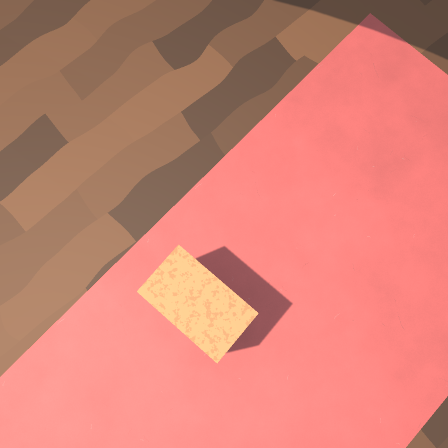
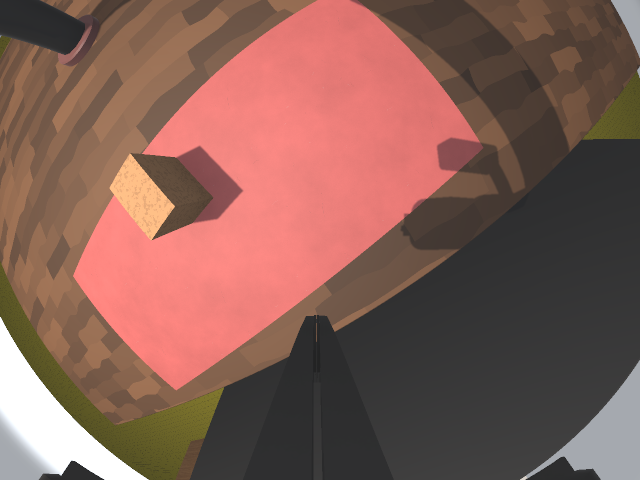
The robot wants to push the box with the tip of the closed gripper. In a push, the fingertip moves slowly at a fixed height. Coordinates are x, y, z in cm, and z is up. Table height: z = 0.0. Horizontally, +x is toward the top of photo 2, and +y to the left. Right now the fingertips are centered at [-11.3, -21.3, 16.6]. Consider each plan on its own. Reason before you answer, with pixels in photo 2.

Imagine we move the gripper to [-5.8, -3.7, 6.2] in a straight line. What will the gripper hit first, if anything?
Path of the gripper's tip: [316, 319] to [129, 193]
Height above the table: 16.6 cm to 6.2 cm
After 17.2 cm, a finger hits the box at [142, 207].
Answer: The box

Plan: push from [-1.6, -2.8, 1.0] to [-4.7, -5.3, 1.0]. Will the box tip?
Center of mass: [164, 192]
Path: [151, 153] to [169, 178]
The push is 1.0 cm up, and the edge of the base is 3.3 cm past the center of mass.
Tipping takes table friction over about 3.3, and most tables have less.
Answer: No

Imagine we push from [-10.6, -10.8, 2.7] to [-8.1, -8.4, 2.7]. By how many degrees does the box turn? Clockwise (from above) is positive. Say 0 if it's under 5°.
Center of mass: [164, 192]
Path: [209, 234] to [187, 210]
The line of the push goes through the center of mass.
That leaves almost no lever to turn it.
Answer: 0
